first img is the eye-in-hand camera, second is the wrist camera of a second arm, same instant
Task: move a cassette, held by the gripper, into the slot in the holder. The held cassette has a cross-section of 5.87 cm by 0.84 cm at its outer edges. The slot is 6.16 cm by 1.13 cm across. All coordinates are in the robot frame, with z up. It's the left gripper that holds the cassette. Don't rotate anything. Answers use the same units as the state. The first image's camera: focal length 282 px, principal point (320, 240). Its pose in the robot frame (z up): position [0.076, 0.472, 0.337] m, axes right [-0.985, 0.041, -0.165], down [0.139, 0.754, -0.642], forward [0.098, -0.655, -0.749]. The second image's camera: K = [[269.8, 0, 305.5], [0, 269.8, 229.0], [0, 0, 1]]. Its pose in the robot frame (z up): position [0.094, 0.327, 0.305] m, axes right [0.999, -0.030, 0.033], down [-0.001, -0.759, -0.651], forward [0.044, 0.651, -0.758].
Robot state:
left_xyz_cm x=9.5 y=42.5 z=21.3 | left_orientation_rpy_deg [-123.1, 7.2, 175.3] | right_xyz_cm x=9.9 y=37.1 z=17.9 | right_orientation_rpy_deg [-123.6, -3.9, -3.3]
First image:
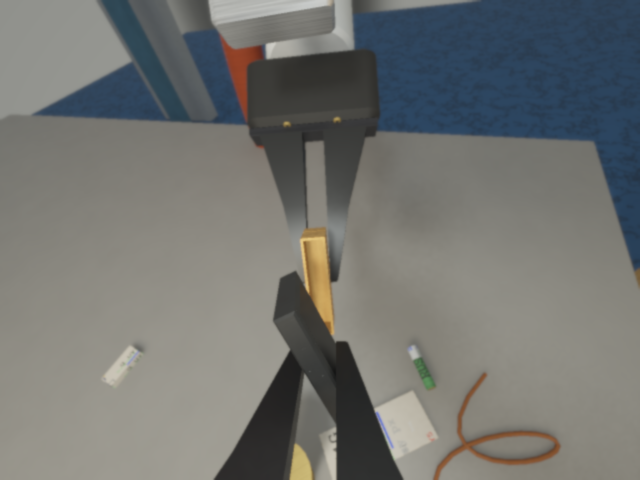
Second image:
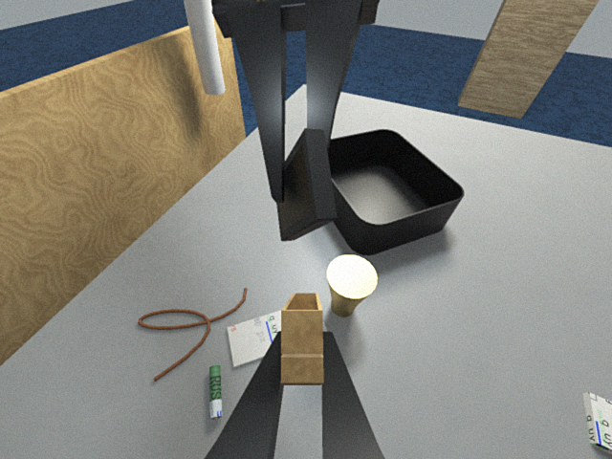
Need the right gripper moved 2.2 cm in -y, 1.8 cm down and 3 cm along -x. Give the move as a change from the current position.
x=-3.0 y=-2.2 z=-1.8
